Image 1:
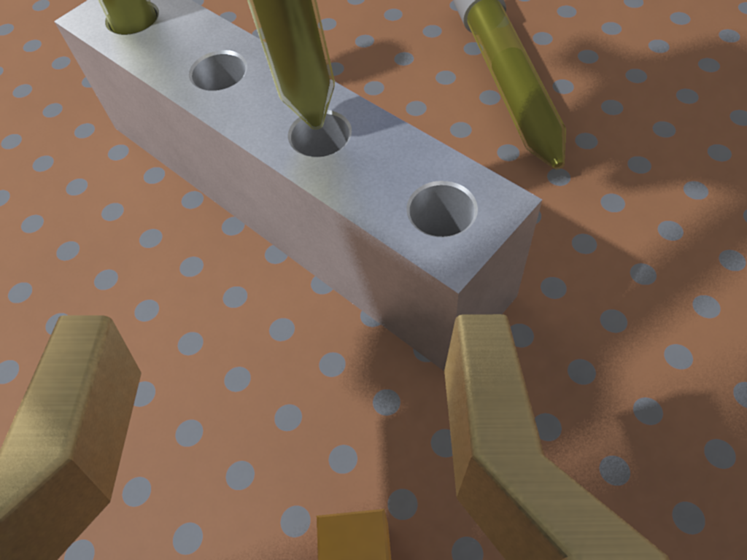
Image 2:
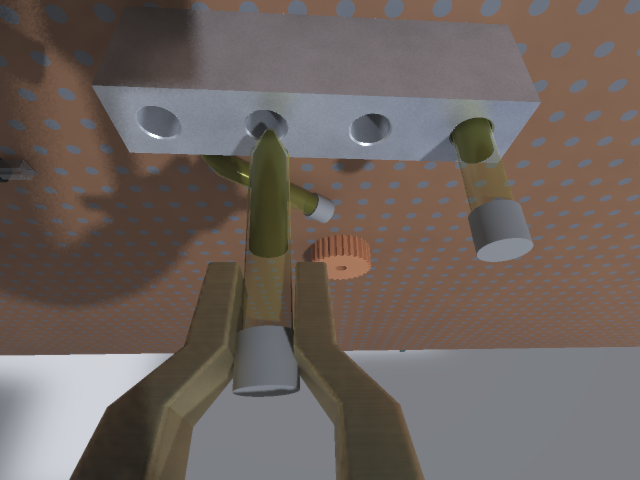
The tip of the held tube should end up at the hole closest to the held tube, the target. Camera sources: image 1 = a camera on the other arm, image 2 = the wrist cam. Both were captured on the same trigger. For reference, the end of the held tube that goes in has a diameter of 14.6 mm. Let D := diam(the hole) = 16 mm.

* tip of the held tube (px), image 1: (316, 124)
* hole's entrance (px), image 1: (319, 132)
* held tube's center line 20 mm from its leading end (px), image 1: (300, 65)
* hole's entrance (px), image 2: (266, 127)
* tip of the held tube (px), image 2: (270, 131)
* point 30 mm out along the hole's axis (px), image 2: (261, 188)
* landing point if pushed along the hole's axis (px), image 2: (270, 128)
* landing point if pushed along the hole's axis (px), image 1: (317, 128)

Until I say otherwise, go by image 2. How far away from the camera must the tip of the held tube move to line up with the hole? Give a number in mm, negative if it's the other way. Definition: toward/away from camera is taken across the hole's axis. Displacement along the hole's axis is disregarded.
-1

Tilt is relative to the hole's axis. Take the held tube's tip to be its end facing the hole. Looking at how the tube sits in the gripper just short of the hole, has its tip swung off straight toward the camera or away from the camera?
Its tip has swung 2° away from the camera.

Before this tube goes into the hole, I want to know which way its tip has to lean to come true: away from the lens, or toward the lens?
Toward the lens

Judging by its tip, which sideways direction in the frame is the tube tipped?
Left

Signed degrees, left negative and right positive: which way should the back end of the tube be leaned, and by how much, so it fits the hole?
-2°

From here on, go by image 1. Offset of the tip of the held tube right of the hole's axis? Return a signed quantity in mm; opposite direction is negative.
0
